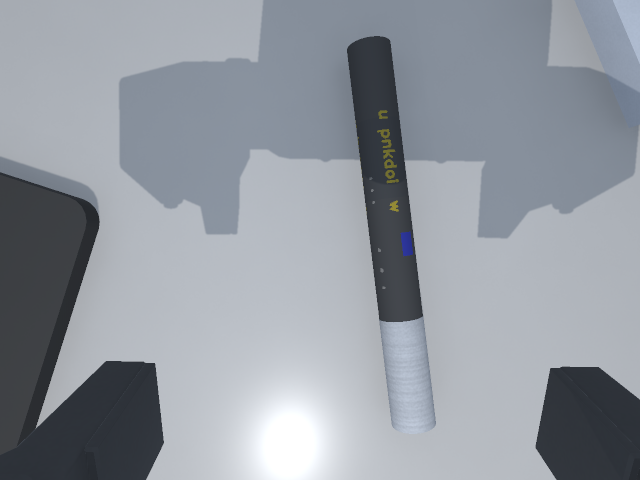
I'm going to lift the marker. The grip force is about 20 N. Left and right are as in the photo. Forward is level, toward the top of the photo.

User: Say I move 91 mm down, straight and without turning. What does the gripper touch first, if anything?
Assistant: The table

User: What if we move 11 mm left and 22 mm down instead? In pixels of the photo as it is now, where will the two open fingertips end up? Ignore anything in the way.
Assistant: (151, 369) and (456, 373)

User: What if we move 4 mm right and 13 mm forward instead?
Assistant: (177, 344) and (559, 349)
